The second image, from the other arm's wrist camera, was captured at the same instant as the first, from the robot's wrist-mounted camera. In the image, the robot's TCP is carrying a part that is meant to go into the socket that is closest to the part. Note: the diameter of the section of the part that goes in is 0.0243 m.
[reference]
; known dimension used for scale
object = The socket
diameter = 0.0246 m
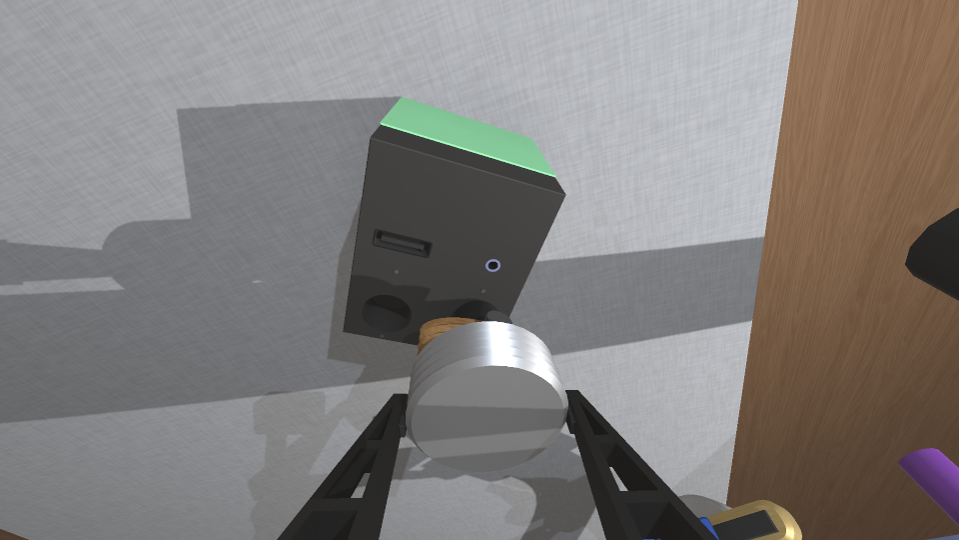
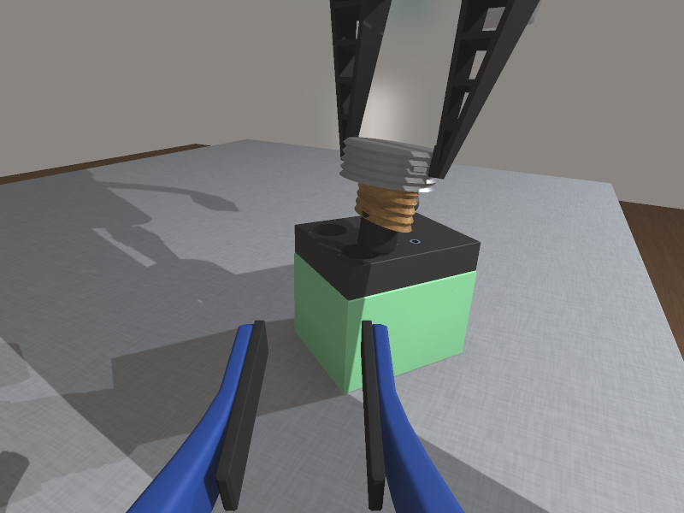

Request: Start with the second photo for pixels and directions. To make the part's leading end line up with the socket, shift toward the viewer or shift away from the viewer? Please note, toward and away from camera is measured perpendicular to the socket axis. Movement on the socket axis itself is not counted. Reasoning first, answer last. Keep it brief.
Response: The second photo: tip at [376, 246], socket at [360, 251]
The first photo: tip at [476, 319], socket at [467, 330]
Let g be the gap along the axis, d the offset away from the second photo's camera, and s the offset to the right in the second photo
s ≈ 9.4 mm
In the second photo it looks 3.6 mm out along the axis: 0.92 g + 0.38 d - 0.01 s = 3.6
In the first photo it looks -5.0 mm out along the axis: 0.69 g - 0.56 d - 0.46 s = -5.0
Solving: g = 2.3 mm, d = 4.1 mm
=> Toward
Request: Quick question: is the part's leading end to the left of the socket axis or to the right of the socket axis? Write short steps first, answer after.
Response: Tip at [376, 246], socket at [360, 251]
Gap along the axis ≈ 2.3 mm
Pushed straight in, it lands at [376, 249]
Its miss has a component of 15.2 px to the right
Scale that way ≈ 1.62 px/mm
Offset = 15.2 / 1.62 = 9.4 mm
=> Right
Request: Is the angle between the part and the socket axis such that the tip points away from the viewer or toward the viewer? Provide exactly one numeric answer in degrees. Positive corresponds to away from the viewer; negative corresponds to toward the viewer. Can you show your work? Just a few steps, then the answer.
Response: If it were straight, the part would be seen about 68° from end-on
It's seen about 72° from end-on
Its back end leans 72 - 68 = 4° away from the viewer, so its tip points toward the viewer
=> -4
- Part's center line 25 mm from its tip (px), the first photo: [480, 352]
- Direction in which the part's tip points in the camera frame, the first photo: [-0.08, -0.46, 0.89]
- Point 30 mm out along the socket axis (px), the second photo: [363, 204]
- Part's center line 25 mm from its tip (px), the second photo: [383, 207]
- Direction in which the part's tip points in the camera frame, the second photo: [-0.14, 0.93, 0.34]
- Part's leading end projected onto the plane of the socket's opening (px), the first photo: [476, 316]
